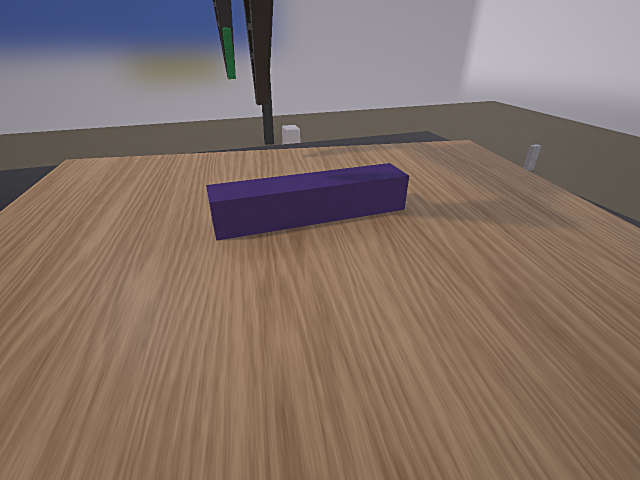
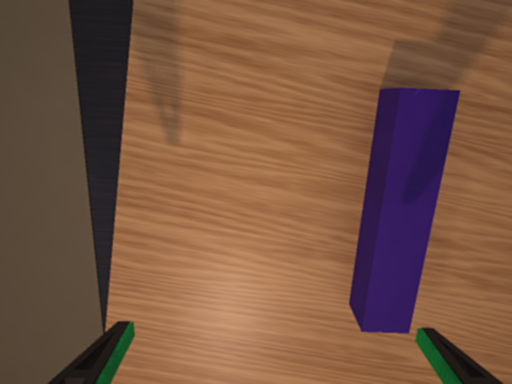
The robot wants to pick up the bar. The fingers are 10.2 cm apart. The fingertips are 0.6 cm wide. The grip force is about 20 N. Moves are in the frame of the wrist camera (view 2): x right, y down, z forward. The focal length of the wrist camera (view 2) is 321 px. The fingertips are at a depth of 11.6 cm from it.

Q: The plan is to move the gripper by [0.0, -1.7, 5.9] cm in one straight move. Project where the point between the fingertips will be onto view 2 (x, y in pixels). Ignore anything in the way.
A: [268, 252]

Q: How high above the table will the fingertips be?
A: 0.7 cm

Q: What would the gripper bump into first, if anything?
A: The bar
